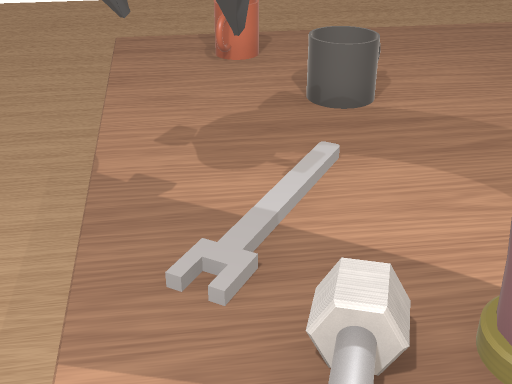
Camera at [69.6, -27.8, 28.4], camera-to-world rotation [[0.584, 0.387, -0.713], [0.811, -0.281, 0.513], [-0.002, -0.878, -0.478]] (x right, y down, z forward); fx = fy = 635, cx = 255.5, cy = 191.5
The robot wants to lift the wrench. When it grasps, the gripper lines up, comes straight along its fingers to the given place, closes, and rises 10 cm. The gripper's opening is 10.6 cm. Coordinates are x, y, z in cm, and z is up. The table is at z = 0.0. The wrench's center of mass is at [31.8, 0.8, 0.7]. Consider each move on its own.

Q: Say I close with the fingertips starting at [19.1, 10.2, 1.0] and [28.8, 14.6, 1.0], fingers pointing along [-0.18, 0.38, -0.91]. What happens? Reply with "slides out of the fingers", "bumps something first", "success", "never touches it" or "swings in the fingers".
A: swings in the fingers

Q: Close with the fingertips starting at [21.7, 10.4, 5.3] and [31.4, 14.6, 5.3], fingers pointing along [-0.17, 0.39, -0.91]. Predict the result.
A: The fingers miss it, and close on air.

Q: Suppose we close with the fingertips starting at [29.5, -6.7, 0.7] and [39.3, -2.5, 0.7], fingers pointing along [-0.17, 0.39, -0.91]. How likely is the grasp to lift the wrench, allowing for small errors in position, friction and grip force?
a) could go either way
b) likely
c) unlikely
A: a

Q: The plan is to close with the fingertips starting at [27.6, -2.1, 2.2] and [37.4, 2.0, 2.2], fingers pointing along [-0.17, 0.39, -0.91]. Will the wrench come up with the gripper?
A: No

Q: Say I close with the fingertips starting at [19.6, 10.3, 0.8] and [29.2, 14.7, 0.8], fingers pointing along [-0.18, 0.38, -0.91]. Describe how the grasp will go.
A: It swings in the fingers, since they grip too far from its center of mass.

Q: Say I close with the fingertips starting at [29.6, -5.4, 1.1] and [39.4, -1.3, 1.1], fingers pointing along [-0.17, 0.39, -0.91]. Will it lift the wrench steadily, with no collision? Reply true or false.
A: false
